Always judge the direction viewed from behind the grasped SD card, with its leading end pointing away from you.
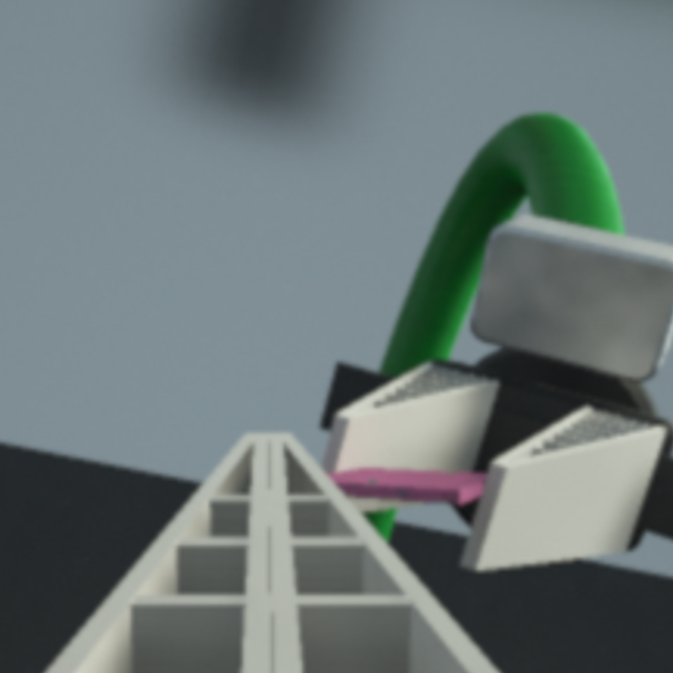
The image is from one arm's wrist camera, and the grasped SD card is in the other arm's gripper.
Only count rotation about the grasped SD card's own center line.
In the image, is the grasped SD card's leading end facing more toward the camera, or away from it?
Toward
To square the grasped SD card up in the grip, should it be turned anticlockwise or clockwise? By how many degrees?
Anticlockwise, 14.5 deg
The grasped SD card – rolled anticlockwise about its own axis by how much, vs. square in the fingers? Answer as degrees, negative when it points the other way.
-14.5
